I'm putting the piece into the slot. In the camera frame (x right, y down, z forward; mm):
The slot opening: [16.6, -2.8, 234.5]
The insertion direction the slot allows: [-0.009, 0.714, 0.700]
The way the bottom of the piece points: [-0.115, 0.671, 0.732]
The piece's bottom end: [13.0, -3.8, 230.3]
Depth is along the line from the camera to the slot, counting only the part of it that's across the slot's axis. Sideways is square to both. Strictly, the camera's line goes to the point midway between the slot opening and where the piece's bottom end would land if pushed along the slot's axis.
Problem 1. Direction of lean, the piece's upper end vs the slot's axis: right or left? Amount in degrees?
Right, 6°
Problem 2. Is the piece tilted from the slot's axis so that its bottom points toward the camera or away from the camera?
Away
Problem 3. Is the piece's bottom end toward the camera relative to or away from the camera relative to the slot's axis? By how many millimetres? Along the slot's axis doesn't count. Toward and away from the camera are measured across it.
Toward, 2.7 mm
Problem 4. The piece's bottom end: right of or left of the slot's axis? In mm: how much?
Left, 3.5 mm
